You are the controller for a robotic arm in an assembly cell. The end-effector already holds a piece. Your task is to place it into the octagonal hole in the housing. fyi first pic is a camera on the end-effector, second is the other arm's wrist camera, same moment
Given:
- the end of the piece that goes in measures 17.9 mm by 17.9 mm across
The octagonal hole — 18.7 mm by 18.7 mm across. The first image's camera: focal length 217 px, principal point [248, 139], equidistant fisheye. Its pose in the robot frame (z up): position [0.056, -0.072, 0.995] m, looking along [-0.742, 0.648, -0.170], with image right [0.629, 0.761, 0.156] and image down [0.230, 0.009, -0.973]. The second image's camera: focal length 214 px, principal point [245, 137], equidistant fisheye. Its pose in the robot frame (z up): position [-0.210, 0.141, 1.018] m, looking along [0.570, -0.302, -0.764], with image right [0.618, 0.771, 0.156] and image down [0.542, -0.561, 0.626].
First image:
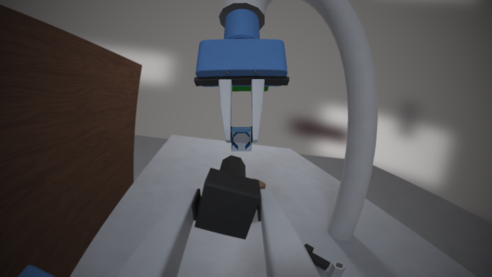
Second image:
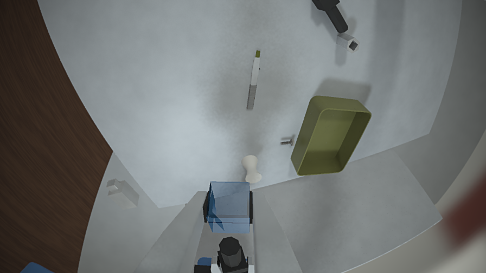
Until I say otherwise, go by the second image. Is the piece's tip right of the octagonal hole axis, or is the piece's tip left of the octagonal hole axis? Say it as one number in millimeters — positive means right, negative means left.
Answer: -6
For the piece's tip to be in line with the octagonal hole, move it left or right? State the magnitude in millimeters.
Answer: 6 mm right
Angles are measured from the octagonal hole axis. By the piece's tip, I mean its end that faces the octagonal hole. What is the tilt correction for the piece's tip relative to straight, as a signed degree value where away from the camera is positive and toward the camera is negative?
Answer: -3.0°
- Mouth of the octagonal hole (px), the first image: [241, 141]
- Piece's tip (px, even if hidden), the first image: [232, 166]
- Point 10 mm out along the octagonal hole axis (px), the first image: [241, 144]
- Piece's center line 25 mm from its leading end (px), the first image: [230, 180]
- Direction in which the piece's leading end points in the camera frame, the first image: [-0.02, -0.22, 0.97]
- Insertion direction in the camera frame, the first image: [-0.02, -0.28, 0.96]
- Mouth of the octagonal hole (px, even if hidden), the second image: [231, 216]
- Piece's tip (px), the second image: [229, 245]
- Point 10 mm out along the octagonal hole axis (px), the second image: [232, 222]
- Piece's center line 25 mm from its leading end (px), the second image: [231, 253]
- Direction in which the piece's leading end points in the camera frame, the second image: [0.00, -0.74, -0.67]
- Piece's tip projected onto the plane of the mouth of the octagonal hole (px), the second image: [221, 216]
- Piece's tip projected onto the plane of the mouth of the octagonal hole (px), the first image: [236, 141]
